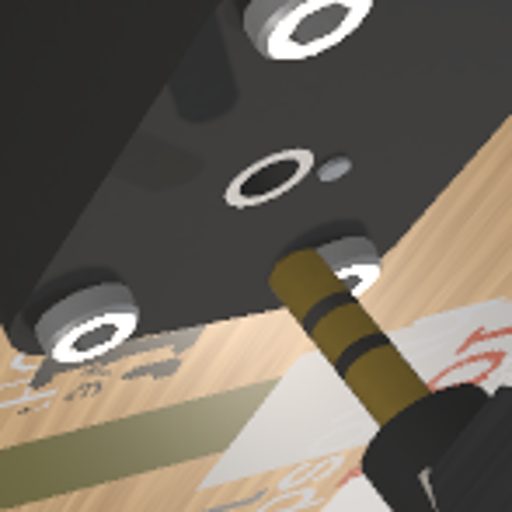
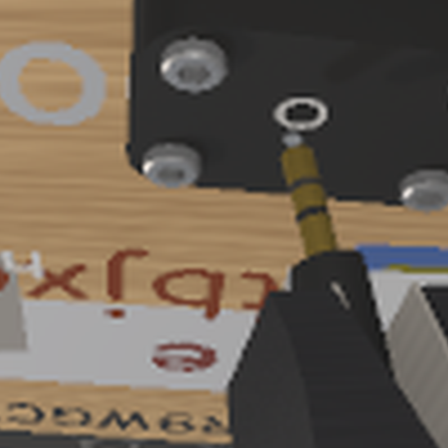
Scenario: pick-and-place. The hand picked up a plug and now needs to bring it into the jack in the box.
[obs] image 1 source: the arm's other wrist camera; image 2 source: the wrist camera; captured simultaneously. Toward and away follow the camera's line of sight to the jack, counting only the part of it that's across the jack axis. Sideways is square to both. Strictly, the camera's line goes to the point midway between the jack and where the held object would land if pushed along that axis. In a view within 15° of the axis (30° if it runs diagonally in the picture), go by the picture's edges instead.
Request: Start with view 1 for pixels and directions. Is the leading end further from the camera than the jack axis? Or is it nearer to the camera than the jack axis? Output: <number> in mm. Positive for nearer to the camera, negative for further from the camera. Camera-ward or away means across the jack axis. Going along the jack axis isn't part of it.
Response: -0.2
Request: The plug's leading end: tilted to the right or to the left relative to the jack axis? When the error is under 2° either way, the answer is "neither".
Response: Left
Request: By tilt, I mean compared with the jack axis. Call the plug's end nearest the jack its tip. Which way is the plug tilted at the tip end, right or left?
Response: Left
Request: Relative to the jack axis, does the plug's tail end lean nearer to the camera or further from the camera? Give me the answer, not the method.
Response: Nearer
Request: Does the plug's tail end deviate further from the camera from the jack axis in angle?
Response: No
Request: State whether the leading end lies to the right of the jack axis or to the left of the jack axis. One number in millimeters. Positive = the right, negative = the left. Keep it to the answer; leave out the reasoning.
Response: -1.5
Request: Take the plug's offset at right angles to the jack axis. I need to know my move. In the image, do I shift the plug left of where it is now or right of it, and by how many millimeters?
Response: Right of it, 1.5 mm
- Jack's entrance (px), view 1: [269, 177]
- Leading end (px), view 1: [290, 264]
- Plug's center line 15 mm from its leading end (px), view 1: [435, 446]
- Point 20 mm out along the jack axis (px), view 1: [428, 455]
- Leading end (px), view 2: [295, 151]
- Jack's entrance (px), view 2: [301, 113]
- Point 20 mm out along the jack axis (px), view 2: [306, 277]
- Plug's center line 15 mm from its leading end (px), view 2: [328, 277]
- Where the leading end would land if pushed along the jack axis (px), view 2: [293, 107]
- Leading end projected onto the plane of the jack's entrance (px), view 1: [248, 190]
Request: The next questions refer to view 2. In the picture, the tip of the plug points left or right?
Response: left
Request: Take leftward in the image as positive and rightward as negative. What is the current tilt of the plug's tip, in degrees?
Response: 12°
